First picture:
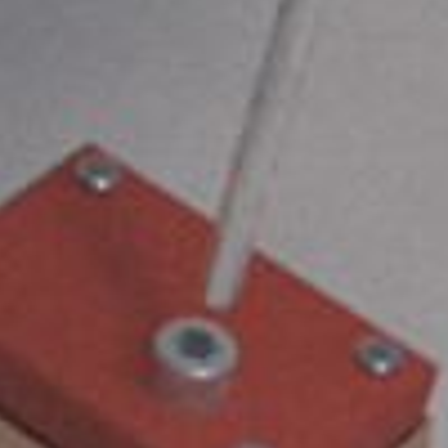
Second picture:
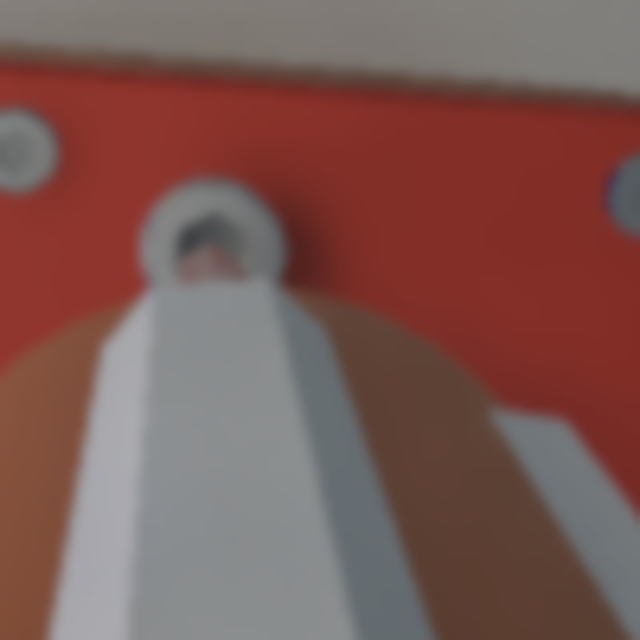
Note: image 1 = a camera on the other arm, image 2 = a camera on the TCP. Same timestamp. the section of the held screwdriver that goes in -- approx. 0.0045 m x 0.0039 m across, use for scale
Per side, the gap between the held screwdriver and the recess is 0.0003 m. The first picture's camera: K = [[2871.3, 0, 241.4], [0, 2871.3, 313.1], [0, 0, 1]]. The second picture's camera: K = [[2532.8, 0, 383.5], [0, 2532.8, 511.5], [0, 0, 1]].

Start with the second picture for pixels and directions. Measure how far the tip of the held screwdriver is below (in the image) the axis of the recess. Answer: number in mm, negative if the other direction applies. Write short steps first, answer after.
Tip at [209, 280], recess at [213, 253]
Gap along the axis ≈ 7.1 mm
Pushed straight in, it lands at [205, 269]
Its miss has a component of 15.7 px toward the bottom of the picture
Scale that way ≈ 15.96 px/mm
Offset = 15.7 / 15.96 = 1.0 mm
=> 1.0

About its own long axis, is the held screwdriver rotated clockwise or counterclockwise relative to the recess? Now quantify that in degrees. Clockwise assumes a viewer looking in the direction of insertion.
counterclockwise, 1 degree

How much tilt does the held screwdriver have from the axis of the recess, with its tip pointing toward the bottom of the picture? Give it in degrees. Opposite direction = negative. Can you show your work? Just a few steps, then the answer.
Tip at [209, 280]
50 mm back along its center line: [223, 449]
If it were straight, that would be at [256, 400]
The difference has a component of 48.1 px toward the bottom of the picture
At about 24.25 px/mm, that's 48.1 / 24.25 = 2.0 mm
Its rear end leans asin(2.0 / 50) = 2° that way, so its tip points toward the top of the picture
=> -2

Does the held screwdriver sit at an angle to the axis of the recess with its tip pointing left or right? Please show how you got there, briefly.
Tip at [209, 280]
50 mm back along its center line: [223, 449]
If it were straight, that would be at [256, 400]
The difference has a component of 34.2 px left
At about 24.54 px/mm, that's 34.2 / 24.54 = 1.4 mm
Its rear end leans asin(1.4 / 50) = 2° that way, so its tip points right
=> right
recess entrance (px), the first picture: [196, 344]
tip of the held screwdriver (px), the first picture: [216, 295]
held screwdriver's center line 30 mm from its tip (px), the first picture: [280, 80]
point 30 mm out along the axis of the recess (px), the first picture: [245, 137]
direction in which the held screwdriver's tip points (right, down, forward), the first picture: [-0.22, 0.72, 0.66]
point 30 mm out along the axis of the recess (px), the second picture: [236, 304]
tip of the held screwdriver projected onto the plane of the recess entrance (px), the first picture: [205, 342]

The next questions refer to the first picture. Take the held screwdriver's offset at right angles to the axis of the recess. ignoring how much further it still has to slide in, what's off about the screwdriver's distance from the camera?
it's too far

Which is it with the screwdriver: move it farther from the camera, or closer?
Move it closer to the camera, 0.7 mm.
